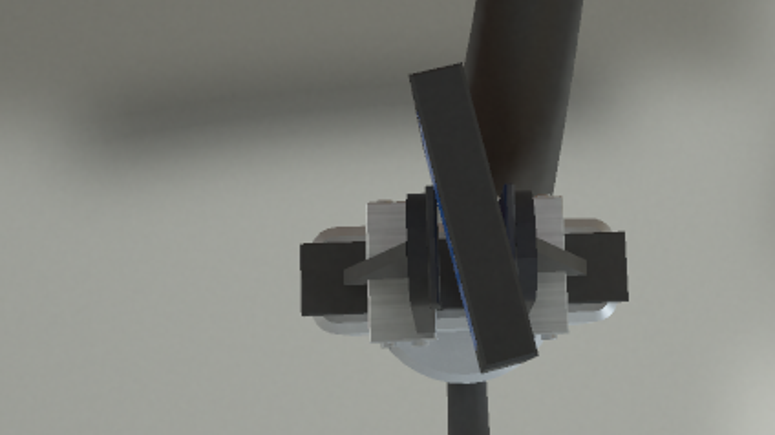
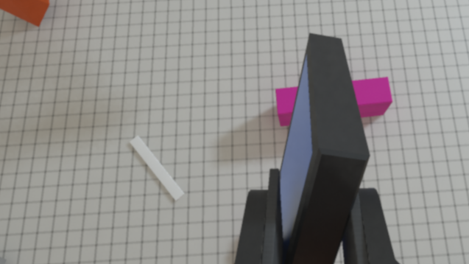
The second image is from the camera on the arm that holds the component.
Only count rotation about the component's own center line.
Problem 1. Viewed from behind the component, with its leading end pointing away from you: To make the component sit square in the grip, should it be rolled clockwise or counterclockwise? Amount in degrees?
Counterclockwise, 12°
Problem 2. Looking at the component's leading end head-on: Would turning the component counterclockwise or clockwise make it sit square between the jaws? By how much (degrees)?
Clockwise, 12°
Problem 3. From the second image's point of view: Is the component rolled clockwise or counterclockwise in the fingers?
Clockwise
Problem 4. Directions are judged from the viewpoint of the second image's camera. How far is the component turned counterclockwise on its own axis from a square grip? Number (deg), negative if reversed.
-12
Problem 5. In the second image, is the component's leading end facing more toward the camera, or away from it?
Away
